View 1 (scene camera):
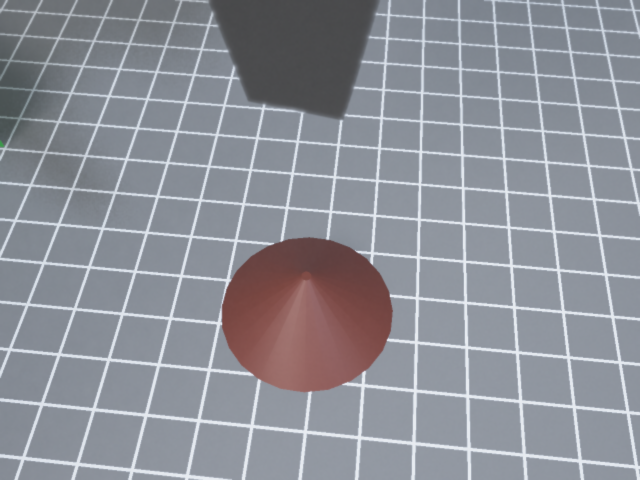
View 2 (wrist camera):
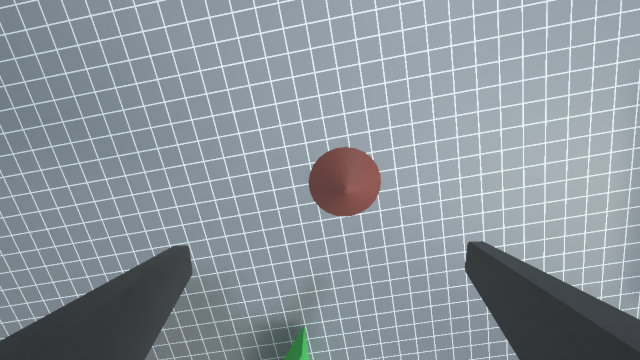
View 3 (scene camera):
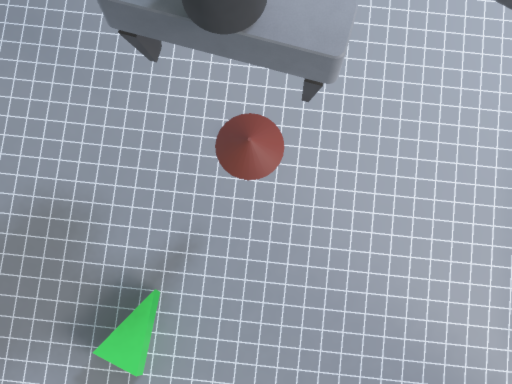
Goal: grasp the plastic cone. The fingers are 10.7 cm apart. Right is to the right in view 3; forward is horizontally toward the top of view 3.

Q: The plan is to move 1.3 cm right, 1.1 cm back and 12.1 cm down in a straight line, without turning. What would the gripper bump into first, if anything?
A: Nothing
